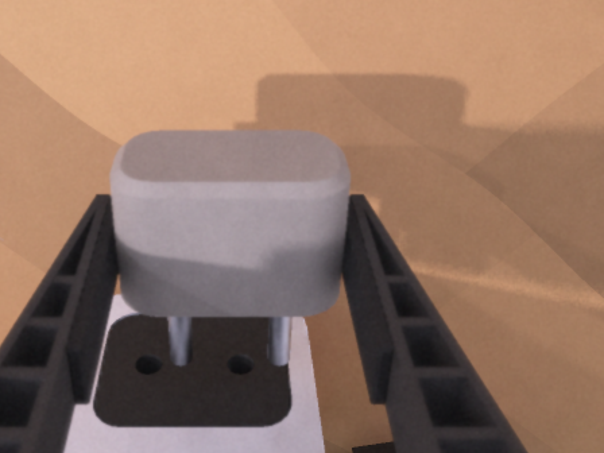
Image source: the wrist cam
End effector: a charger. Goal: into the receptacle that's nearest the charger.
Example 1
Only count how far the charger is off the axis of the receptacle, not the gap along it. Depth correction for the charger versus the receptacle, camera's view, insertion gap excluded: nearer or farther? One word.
farther

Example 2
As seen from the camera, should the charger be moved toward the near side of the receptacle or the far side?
far

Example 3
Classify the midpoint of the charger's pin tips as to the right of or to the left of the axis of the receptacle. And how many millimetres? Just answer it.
7.1 mm right

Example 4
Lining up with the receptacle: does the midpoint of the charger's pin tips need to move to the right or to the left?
left
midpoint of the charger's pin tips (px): (230, 359)
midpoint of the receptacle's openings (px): (194, 364)
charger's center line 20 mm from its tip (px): (230, 278)
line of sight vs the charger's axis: 44°
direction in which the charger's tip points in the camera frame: [0.00, 0.88, 0.47]
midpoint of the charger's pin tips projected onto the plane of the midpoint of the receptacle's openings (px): (230, 383)
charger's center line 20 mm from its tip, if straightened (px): (230, 278)
